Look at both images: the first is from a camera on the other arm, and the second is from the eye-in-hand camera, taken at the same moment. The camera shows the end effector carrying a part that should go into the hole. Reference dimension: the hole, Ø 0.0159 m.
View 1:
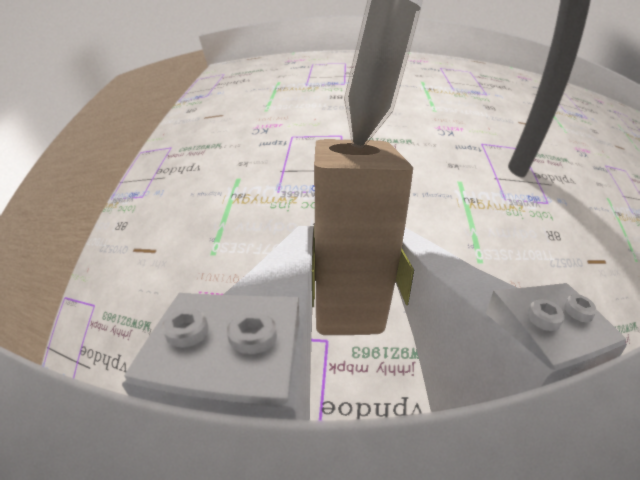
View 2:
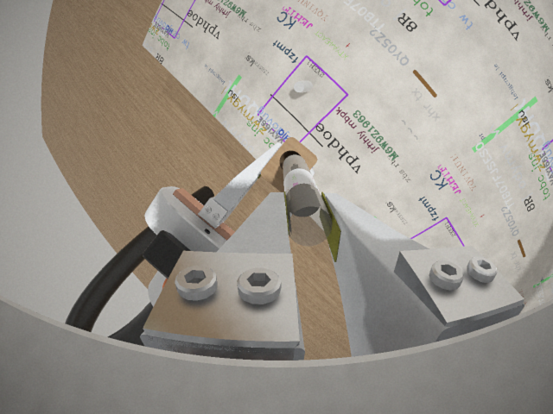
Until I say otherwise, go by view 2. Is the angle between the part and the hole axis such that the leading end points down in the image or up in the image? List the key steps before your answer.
Leading end at (293, 161)
50 mm back along its center line: (299, 185)
If it were straight, that would be at (288, 167)
The difference has a component of 17.7 px down in the image
At about 2.02 px/mm, that's 17.7 / 2.02 = 8.8 mm
Its rear end leans asin(8.8 / 50) = 10° that way, so its leading end points up in the image
Final answer: Up
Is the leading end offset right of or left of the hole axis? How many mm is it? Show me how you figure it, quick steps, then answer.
Leading end at (293, 161), hole at (291, 161)
Gap along the axis ≈ 0.5 mm
Pushed straight in, it lands at (293, 161)
Its miss has a component of 2.4 px right
Scale that way ≈ 1.46 px/mm
Offset = 2.4 / 1.46 = 1.6 mm
Final answer: Right, 1.6 mm
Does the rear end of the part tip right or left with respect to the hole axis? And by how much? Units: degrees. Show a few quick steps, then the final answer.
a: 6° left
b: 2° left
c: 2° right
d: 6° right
Leading end at (293, 161)
50 mm back along its center line: (299, 185)
If it were straight, that would be at (288, 167)
The difference has a component of 11.4 px right
At about 2.04 px/mm, that's 11.4 / 2.04 = 5.6 mm
Its rear end leans asin(5.6 / 50) = 6° that way, so its leading end points left
Final answer: d
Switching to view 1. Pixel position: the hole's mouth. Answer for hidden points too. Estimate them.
(354, 148)
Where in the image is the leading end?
(357, 146)
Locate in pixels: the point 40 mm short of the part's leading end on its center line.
(389, 22)
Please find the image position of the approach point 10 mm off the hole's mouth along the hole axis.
(355, 116)
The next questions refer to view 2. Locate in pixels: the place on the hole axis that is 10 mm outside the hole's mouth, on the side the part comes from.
(290, 162)
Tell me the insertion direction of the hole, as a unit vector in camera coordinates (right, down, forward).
[0.12, -0.24, 0.96]
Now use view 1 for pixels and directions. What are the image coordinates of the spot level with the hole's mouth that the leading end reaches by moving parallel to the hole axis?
(357, 147)
